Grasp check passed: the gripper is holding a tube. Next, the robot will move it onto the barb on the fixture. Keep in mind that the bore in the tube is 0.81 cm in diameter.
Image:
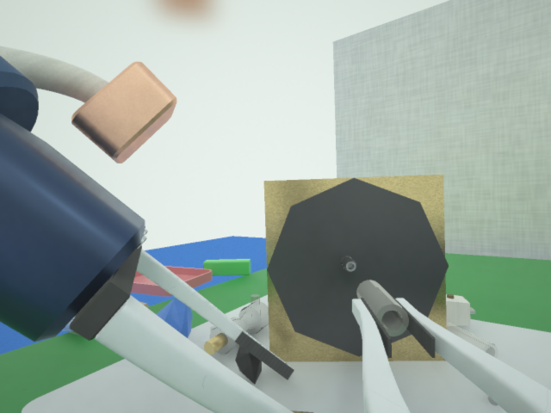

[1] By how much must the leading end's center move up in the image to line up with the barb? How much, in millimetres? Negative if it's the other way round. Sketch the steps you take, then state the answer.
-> Leading end at (369, 292), barb at (350, 266)
Gap along the axis ≈ 27.5 mm
Pushed straight on, it lands at (357, 278)
Its miss has a component of 12.0 px down in the image
Scale that way ≈ 1.65 px/mm
Offset = 12.0 / 1.65 = 7.3 mm
Answer: 7.3

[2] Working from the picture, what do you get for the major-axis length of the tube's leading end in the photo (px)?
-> 26 px

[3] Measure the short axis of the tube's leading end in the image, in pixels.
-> 25 px

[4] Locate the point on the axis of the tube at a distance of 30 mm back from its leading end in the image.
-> (386, 314)

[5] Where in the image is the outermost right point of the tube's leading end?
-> (382, 292)

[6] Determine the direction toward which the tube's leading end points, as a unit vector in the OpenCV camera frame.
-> [0.06, -0.03, 1.00]

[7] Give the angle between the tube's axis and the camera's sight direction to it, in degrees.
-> 21 degrees

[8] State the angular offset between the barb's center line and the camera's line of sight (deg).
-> 16 degrees

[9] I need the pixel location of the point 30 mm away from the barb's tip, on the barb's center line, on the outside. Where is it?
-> (362, 279)
